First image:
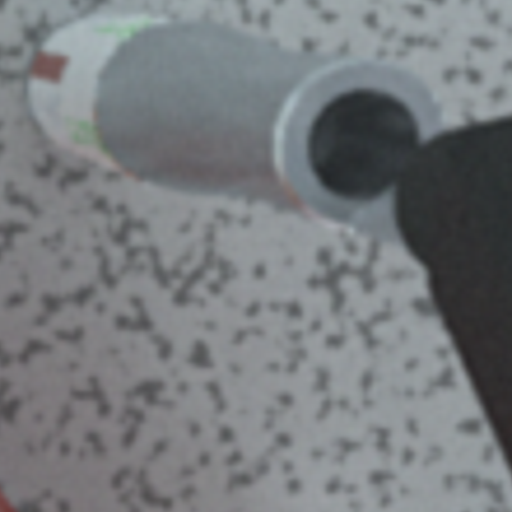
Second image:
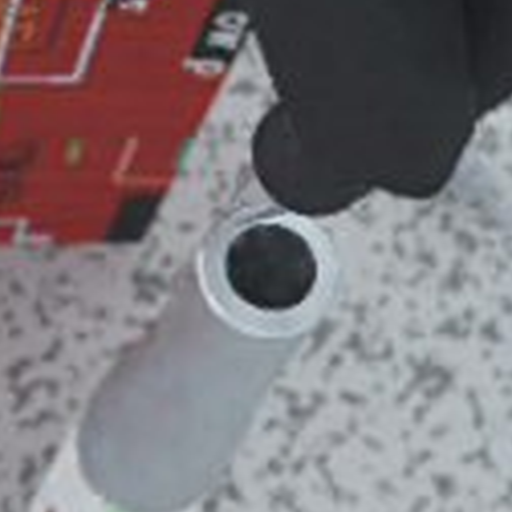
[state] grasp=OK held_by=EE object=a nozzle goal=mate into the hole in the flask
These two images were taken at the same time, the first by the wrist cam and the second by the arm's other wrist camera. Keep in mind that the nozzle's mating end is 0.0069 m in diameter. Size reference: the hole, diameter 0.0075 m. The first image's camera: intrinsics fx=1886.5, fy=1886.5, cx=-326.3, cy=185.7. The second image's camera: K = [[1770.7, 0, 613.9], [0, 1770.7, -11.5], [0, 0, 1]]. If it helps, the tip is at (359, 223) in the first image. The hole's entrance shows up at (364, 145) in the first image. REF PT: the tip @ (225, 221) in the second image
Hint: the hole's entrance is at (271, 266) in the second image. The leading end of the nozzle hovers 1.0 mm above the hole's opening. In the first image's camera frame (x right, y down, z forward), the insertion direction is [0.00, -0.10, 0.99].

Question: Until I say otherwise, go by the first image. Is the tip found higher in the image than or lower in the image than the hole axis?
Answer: lower
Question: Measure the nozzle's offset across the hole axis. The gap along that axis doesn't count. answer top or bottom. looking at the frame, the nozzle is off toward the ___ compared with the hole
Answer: bottom
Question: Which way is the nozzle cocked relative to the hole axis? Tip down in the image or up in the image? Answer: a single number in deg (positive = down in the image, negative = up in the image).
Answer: 10
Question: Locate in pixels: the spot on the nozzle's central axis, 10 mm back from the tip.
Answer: (421, 214)
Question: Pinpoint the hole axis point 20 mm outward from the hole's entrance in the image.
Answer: (493, 174)
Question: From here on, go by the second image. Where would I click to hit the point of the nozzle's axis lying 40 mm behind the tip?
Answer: (457, 45)
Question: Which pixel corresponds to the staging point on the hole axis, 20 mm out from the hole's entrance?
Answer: (342, 161)
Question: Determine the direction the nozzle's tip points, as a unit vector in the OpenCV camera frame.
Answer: [-0.53, 0.37, 0.76]
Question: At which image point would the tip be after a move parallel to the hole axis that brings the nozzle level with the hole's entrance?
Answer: (222, 226)
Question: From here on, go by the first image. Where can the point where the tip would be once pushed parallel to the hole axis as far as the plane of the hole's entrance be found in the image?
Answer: (354, 221)
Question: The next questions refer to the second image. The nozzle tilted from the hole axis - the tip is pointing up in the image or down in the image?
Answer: up
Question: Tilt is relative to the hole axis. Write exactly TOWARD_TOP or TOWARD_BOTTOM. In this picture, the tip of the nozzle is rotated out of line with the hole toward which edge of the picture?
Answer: TOWARD_TOP
